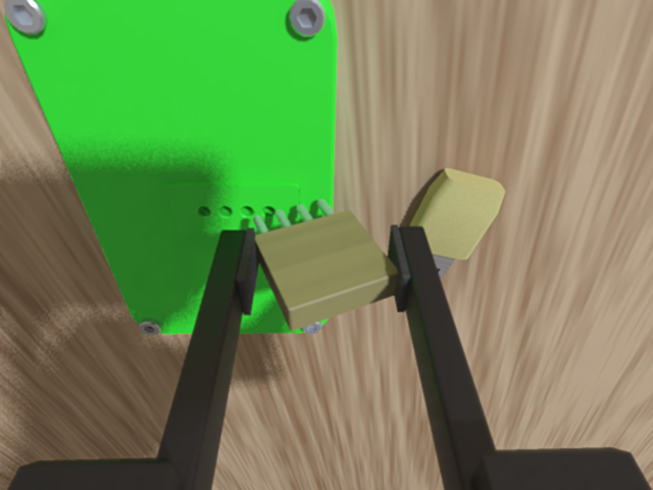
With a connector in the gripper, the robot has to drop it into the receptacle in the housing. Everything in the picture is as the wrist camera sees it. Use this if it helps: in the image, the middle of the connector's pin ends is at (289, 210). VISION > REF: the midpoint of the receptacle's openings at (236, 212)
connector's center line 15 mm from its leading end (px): (315, 251)
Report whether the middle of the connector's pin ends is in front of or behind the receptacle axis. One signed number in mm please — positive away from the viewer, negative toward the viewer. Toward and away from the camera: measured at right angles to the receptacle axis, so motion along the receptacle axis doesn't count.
-6
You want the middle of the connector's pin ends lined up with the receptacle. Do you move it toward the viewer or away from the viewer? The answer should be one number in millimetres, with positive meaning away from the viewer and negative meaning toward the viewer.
6
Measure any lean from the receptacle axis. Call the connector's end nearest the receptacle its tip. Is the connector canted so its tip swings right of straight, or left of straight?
Left
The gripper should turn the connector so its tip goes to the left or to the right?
So the tip goes to the right.
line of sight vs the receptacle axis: 37°
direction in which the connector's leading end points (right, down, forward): [-0.40, -0.61, 0.69]
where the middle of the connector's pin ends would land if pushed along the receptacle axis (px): (290, 202)
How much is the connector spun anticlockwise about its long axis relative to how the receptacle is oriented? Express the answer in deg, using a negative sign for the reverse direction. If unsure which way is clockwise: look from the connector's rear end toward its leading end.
1
